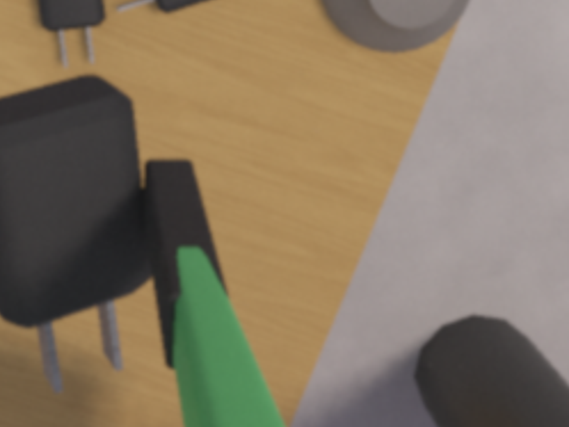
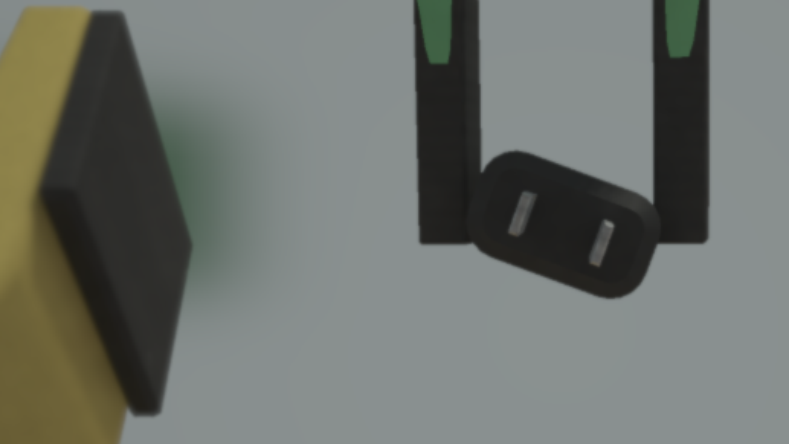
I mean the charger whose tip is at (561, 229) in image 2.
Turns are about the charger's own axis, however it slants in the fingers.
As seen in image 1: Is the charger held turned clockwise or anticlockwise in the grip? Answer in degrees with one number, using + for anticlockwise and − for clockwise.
20.8
